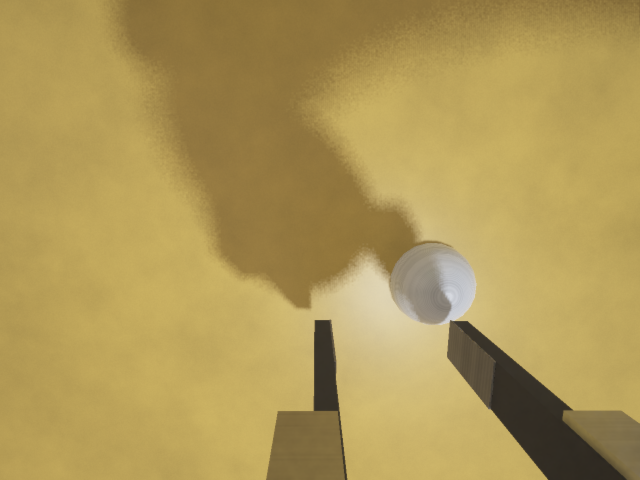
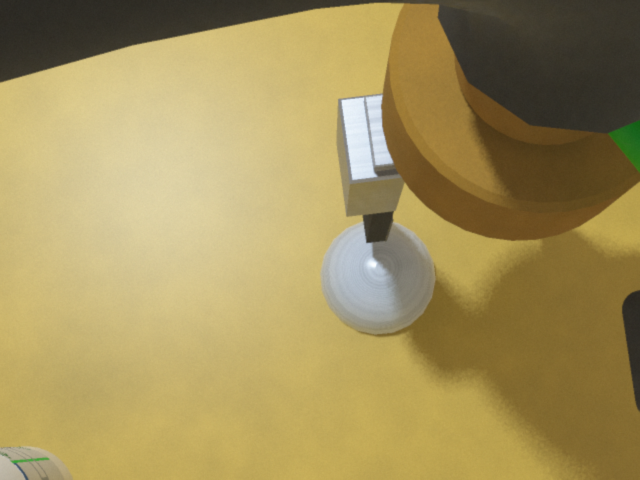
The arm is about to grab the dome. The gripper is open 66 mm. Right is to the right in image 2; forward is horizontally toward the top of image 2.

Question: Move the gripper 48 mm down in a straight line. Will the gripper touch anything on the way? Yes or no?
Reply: Yes
